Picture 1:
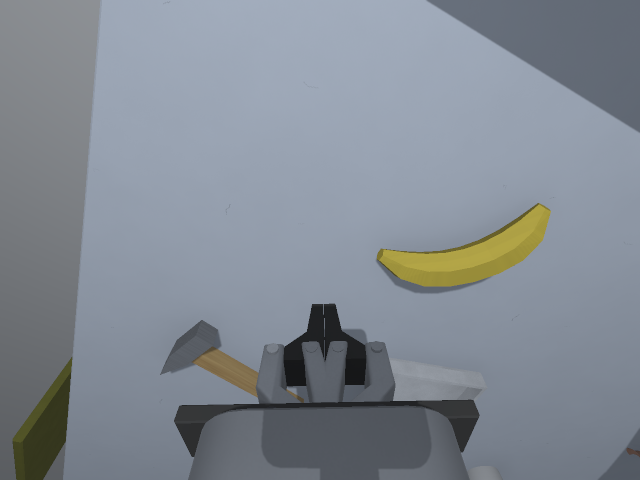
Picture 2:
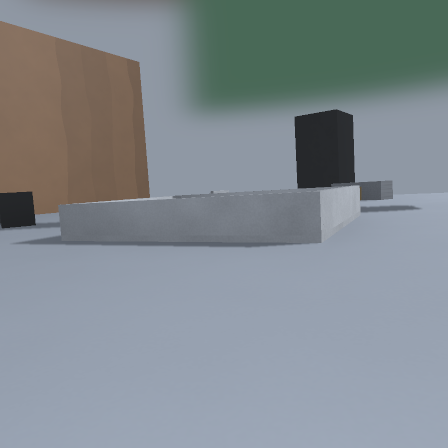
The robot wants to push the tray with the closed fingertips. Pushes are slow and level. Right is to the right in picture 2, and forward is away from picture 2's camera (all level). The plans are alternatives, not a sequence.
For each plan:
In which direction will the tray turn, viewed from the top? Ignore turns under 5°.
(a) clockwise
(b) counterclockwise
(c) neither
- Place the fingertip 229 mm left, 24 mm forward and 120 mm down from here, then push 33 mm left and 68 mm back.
a
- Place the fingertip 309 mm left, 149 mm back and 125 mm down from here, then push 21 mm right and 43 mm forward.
b
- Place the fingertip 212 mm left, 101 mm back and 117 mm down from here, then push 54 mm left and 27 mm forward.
c
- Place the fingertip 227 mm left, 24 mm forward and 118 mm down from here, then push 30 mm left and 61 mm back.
a
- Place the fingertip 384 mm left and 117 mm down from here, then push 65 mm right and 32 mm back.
a
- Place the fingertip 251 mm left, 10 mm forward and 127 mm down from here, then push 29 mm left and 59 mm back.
a
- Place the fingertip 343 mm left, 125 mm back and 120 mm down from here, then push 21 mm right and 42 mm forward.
c
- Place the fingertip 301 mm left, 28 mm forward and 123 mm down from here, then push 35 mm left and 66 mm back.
b
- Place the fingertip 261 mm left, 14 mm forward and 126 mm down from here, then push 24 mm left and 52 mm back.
a
